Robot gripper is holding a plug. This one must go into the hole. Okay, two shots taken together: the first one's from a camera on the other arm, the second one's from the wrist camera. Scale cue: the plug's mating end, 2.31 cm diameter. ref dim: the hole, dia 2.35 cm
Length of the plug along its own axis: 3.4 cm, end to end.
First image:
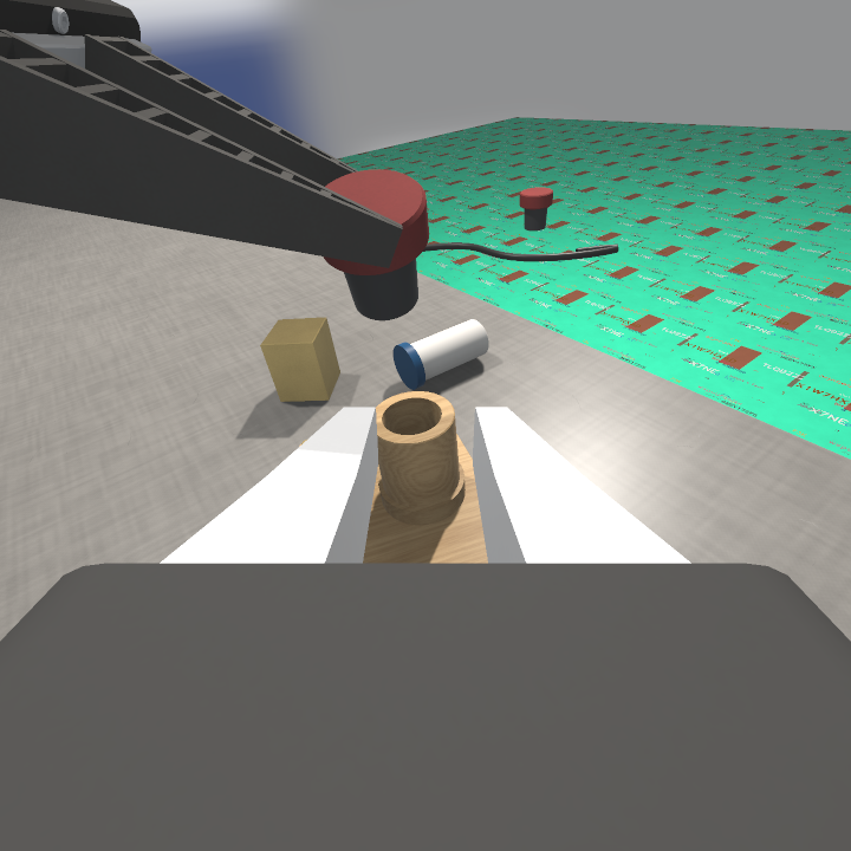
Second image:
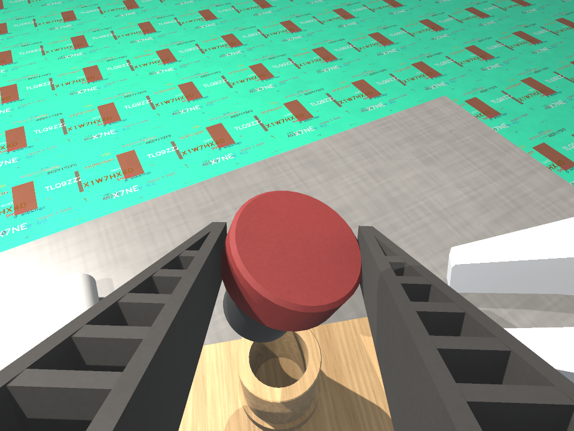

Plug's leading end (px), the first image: [386, 297]
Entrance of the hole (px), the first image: [411, 415]
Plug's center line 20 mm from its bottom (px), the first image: [376, 245]
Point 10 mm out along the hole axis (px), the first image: [408, 394]
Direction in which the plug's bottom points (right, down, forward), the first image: [0.08, 0.53, 0.84]
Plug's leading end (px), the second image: [259, 305]
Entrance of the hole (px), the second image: [278, 356]
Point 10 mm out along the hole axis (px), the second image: [278, 346]
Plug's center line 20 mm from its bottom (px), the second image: [280, 273]
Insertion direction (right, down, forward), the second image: [-0.01, 0.64, 0.76]
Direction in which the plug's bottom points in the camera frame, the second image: [-0.32, 0.59, 0.74]
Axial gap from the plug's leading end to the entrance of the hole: 4.70 cm
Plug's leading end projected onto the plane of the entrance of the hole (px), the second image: [265, 362]
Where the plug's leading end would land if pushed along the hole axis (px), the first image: [404, 408]
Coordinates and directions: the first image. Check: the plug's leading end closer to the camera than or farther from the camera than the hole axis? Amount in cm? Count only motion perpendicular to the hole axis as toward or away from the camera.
0.51 cm farther
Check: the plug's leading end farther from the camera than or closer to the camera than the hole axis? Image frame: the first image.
Farther
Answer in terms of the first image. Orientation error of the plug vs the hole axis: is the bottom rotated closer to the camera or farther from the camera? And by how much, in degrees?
19 degrees farther
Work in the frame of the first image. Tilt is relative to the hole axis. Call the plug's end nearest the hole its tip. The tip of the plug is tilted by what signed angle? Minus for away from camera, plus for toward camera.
-19°
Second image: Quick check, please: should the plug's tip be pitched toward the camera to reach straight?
Yes
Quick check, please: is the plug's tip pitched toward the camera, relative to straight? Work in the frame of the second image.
No
